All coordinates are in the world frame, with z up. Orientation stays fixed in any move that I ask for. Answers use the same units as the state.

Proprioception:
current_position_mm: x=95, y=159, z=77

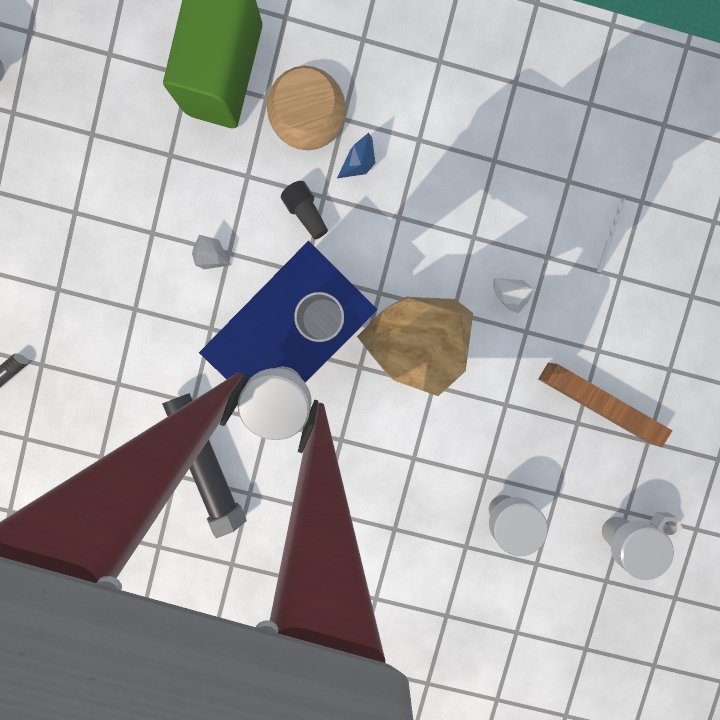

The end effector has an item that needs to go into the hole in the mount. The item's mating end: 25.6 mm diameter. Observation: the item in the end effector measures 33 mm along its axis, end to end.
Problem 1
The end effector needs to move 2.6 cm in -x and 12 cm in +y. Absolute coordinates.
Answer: x=69, y=279, z=77
